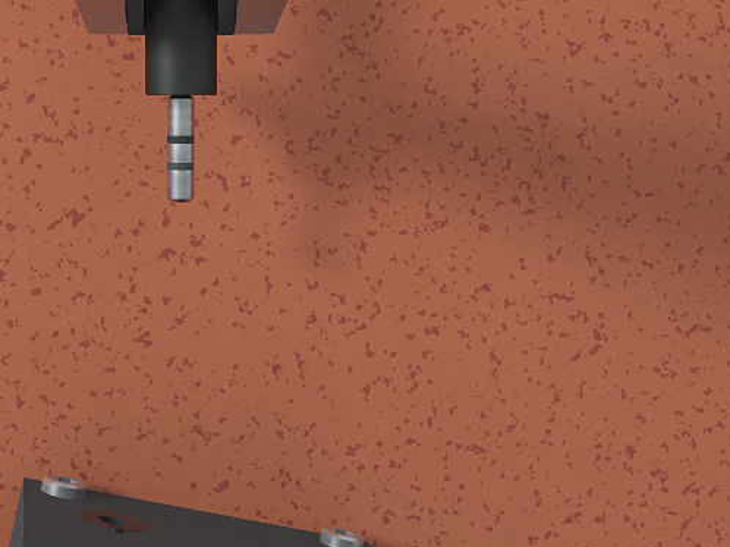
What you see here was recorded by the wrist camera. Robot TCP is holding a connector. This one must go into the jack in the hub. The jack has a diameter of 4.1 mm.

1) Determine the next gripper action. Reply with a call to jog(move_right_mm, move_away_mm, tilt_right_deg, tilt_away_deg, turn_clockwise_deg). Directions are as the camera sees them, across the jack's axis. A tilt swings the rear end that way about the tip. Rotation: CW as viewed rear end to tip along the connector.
jog(-0.1, 0.6, 12, 7, 0)
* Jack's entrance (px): (112, 520)
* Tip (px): (180, 201)
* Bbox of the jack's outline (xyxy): [97, 516, 128, 525]
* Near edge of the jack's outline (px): (112, 524)
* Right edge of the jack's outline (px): (128, 524)
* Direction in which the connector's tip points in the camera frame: [0.00, 1.00, 0.07]
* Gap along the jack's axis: 0.0426 m
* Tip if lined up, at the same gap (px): (180, 201)
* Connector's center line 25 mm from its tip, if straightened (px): (219, 17)
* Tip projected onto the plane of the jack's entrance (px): (113, 522)
